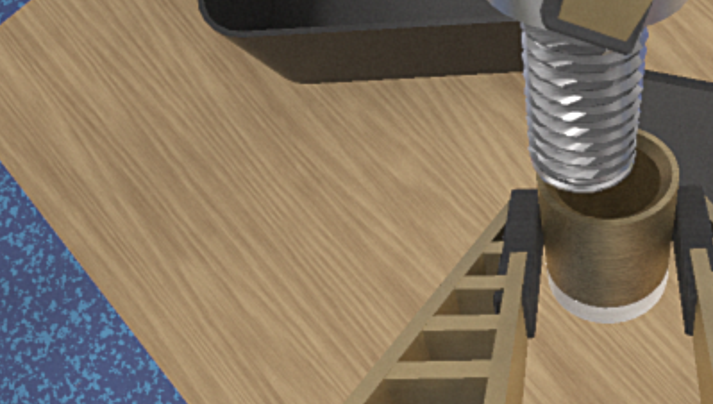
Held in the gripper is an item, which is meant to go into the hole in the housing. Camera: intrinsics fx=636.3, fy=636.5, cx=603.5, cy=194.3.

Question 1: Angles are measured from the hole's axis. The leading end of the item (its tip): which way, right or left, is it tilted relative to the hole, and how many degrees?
Left, 3°
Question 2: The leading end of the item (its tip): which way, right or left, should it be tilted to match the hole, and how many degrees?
Right, 3°
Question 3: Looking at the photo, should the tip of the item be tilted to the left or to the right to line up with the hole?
To the right.
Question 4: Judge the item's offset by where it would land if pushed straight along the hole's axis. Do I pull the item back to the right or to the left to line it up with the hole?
right
